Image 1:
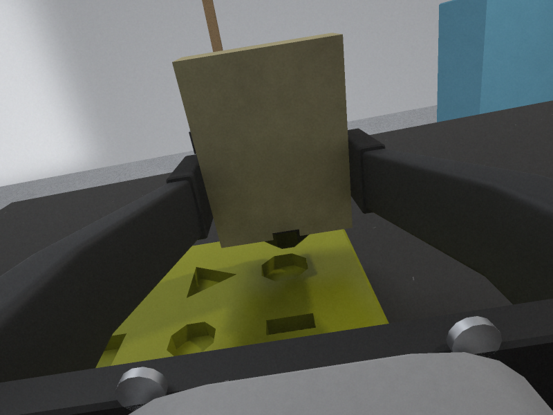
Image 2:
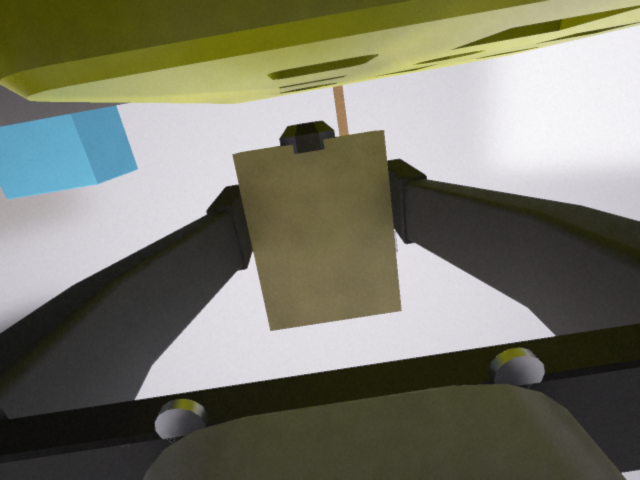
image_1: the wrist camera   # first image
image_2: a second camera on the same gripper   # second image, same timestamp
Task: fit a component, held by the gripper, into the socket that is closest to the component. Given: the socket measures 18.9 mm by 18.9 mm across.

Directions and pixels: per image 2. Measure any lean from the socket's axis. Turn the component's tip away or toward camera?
toward
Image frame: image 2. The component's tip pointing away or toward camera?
away
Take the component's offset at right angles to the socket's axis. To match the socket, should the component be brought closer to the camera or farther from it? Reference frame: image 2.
Closer
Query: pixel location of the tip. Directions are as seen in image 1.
(287, 239)
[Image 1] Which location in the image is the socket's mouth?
(284, 266)
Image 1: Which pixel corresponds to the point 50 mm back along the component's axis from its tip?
(267, 116)
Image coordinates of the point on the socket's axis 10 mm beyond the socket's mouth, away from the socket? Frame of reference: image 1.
(280, 245)
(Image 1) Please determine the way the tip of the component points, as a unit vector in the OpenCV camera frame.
[0.14, 0.87, 0.47]
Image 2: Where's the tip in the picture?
(304, 123)
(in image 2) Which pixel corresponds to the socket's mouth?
(308, 88)
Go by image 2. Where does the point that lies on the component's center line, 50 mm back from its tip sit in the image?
(326, 259)
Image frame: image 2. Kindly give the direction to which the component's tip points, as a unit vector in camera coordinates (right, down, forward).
[-0.15, -0.95, -0.29]
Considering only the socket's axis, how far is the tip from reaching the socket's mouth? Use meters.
0.0106 m
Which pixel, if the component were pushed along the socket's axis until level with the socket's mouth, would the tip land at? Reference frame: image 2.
(299, 90)
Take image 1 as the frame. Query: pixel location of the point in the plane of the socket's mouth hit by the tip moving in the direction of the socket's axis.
(290, 261)
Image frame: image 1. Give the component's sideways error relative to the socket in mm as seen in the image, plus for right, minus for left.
+3.0 mm
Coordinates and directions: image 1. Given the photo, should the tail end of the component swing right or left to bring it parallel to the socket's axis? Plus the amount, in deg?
Left, 1°
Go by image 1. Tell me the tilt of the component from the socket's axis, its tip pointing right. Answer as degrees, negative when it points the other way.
-1
